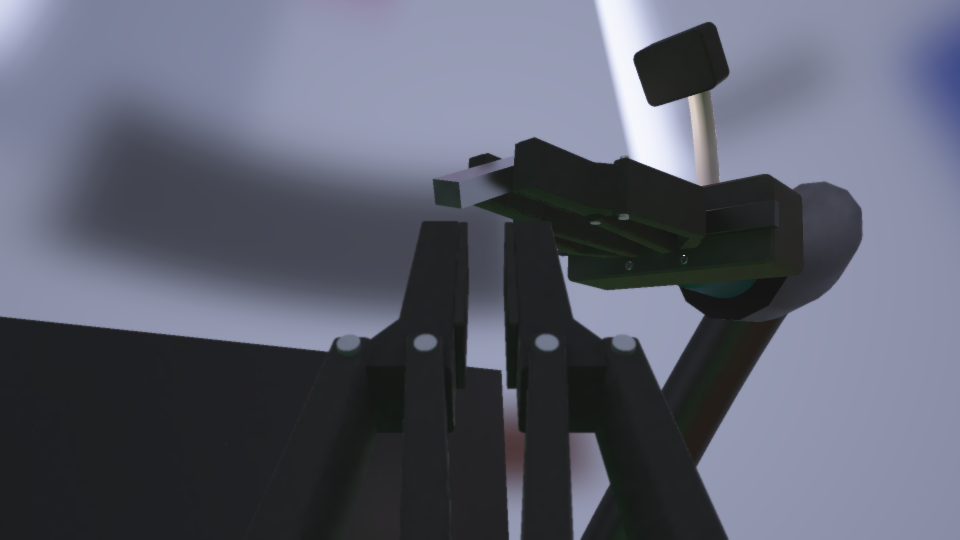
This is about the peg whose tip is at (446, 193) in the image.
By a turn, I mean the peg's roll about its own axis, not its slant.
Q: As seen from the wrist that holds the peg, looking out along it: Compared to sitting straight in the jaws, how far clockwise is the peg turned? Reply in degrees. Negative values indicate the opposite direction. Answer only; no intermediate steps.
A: -16
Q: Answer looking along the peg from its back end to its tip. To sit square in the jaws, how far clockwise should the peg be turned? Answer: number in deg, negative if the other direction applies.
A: 16
